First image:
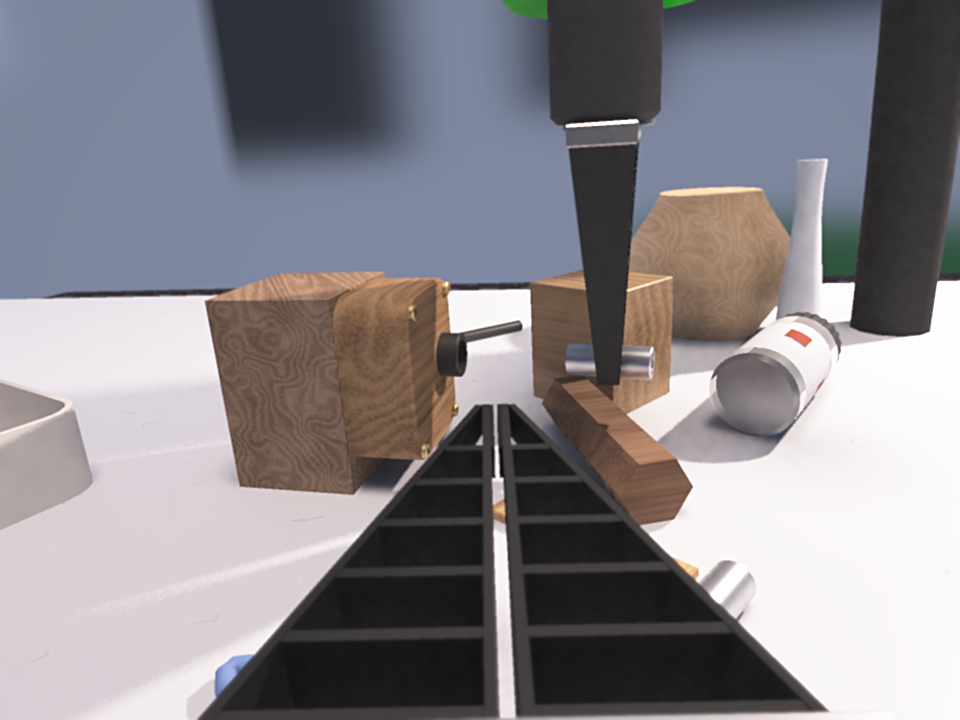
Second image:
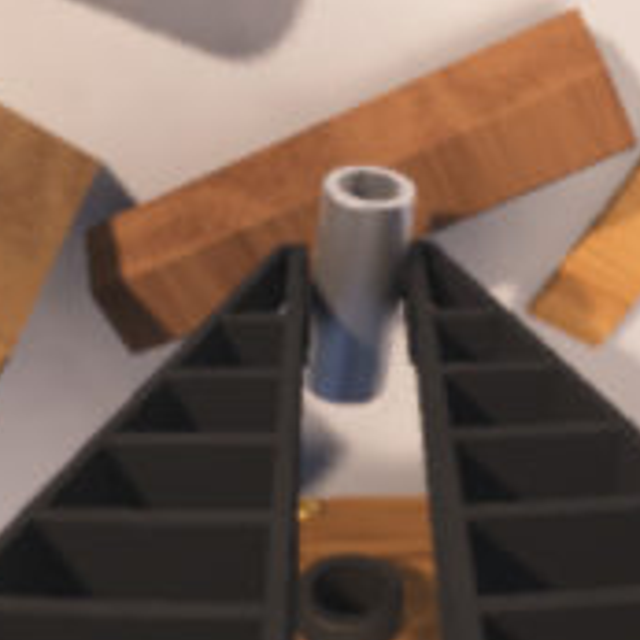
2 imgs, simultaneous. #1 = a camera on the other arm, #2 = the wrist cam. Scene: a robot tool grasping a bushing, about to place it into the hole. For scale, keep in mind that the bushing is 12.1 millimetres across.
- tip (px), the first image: (569, 358)
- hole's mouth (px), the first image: (462, 354)
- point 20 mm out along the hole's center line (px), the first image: (512, 355)
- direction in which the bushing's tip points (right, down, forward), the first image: [-0.93, -0.06, 0.36]
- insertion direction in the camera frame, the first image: [-0.97, -0.02, 0.24]
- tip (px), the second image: (343, 379)
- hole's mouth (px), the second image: (348, 588)
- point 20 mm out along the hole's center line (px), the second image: (346, 499)
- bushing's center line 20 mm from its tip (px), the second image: (360, 257)
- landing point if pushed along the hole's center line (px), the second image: (348, 584)
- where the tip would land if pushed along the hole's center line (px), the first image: (462, 356)

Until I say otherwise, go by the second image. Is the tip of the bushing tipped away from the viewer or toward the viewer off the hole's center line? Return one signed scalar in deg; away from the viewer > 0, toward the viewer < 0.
0

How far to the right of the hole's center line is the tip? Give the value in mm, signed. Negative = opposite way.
0

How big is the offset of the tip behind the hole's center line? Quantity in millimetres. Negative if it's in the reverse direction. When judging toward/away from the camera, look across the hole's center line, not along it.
1

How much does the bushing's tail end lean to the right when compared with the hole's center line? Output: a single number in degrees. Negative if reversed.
8
